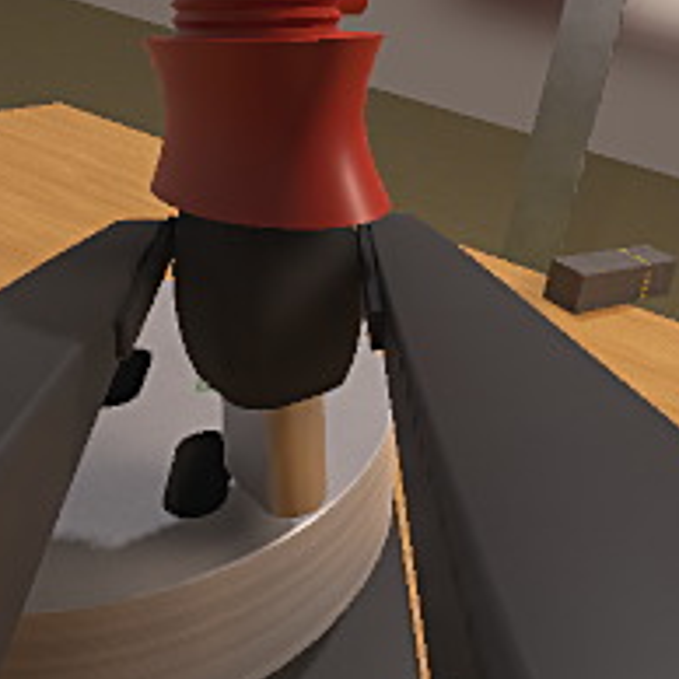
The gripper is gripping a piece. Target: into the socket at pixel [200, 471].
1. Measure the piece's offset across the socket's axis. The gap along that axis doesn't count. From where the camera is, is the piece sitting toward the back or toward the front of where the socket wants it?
front

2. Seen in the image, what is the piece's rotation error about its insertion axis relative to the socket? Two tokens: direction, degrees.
anticlockwise 31

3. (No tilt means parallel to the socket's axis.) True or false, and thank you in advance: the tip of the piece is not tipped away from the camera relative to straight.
True

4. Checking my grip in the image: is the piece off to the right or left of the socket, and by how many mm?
Right, 12 mm

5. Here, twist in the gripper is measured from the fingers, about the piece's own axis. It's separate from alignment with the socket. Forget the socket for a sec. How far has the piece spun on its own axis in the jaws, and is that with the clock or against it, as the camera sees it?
30 degrees against the clock

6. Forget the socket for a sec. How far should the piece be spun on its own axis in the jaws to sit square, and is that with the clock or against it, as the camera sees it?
30 degrees with the clock
